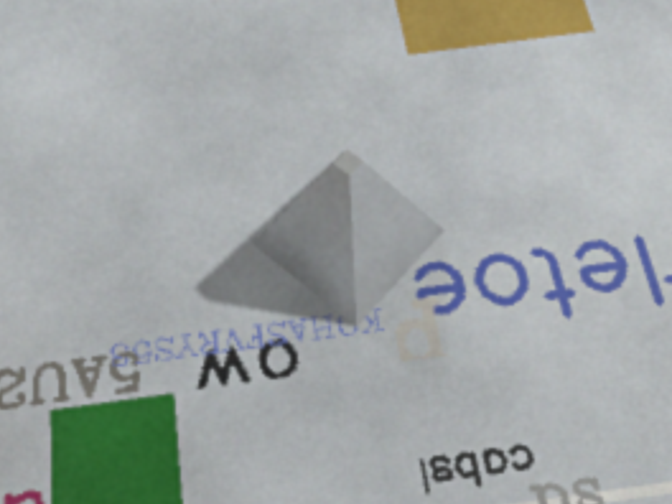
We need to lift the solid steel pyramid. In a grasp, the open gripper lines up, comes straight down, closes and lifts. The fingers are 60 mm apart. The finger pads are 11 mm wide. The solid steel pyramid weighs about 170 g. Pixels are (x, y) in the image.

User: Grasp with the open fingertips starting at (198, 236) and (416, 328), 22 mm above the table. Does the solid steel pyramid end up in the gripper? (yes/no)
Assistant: no
